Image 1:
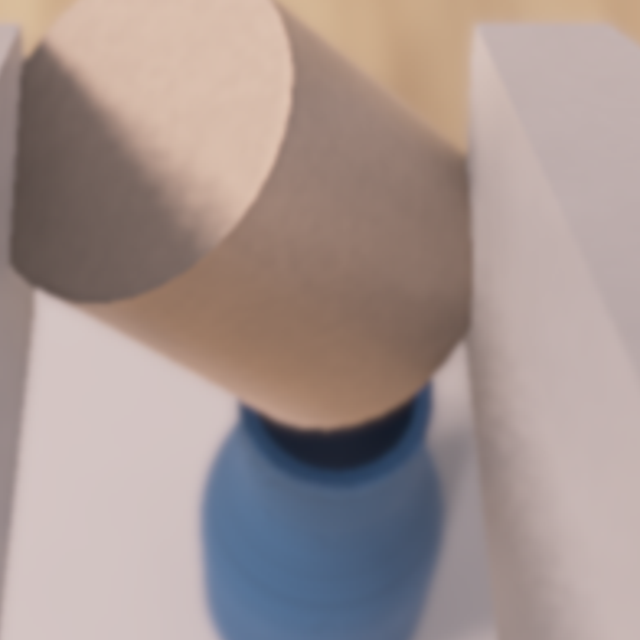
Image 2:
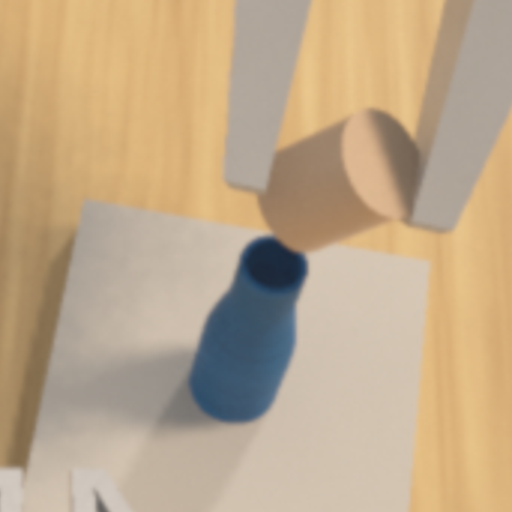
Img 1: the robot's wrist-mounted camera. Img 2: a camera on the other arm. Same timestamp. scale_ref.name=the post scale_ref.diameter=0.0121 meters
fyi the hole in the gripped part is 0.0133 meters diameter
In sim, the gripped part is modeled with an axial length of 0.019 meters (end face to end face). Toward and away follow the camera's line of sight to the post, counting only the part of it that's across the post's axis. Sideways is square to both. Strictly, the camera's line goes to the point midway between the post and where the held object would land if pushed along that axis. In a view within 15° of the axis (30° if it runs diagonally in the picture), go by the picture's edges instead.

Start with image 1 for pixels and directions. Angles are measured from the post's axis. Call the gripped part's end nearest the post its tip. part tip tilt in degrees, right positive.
33
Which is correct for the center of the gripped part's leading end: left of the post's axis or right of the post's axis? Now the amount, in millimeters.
0 mm
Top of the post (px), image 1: (335, 391)
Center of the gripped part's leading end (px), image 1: (349, 268)
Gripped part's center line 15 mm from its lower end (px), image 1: (186, 160)
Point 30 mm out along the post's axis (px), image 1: (357, 192)
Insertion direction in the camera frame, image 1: [0.00, 0.48, 0.88]
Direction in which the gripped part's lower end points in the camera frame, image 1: [0.55, 0.43, 0.72]
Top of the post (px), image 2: (274, 264)
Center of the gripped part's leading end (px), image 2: (295, 201)
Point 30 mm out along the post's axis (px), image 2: (307, 166)
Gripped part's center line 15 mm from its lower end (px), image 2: (363, 171)
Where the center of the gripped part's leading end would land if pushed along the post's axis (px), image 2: (274, 264)
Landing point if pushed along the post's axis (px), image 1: (335, 391)
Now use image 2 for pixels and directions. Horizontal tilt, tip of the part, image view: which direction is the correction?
Right
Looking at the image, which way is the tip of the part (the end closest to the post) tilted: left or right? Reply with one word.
left
